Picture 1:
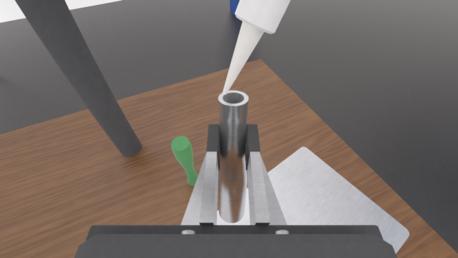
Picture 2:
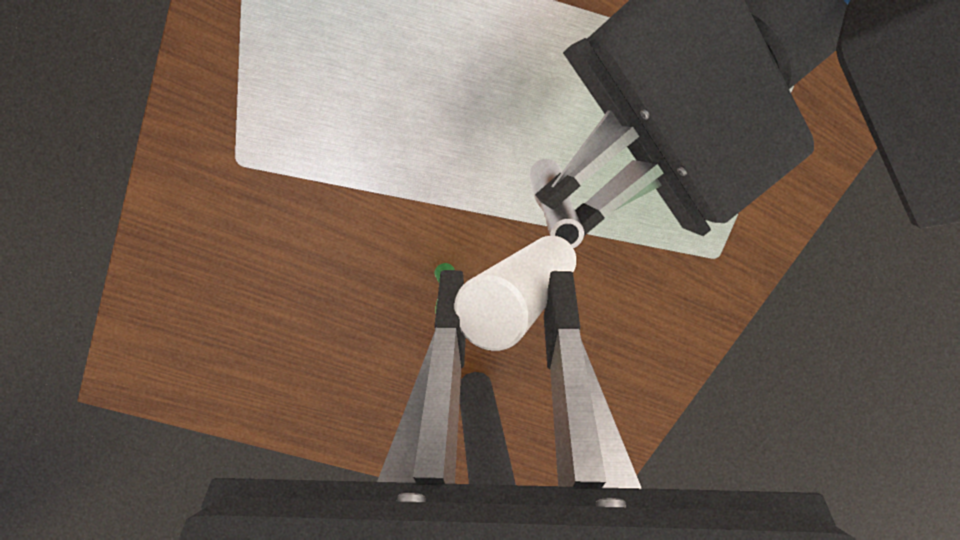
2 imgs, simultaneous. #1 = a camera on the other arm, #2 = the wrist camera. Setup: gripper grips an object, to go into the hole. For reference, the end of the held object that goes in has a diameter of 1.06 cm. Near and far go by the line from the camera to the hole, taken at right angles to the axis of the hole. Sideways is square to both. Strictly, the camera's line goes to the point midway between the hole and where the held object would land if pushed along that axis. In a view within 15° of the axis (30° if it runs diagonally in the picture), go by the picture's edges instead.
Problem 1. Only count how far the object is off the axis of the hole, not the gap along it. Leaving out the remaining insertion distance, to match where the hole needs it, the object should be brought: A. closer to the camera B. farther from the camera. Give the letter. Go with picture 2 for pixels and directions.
A
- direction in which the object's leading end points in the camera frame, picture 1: [-0.38, 0.77, 0.51]
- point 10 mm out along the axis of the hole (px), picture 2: [570, 243]
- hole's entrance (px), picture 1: [233, 97]

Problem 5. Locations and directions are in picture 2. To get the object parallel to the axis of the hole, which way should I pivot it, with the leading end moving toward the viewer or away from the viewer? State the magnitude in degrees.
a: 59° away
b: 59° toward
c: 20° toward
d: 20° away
c

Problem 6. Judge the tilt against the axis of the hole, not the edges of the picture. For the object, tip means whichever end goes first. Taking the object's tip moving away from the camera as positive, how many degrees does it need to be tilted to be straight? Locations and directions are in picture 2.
-20°
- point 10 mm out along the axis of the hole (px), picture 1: [233, 79]
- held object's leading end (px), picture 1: [224, 93]

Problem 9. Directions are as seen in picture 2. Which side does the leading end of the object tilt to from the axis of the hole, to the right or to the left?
right

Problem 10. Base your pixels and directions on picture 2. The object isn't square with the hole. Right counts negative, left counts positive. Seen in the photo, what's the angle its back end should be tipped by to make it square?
-12°
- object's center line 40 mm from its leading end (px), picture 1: [259, 12]
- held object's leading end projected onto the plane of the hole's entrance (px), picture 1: [224, 94]
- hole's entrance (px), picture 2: [567, 234]
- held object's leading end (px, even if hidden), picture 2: [567, 246]

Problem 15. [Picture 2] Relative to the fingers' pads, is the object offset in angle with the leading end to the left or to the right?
right
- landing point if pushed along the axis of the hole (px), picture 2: [567, 245]
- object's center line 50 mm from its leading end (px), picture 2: [543, 266]
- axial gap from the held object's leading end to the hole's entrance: 0.7 mm
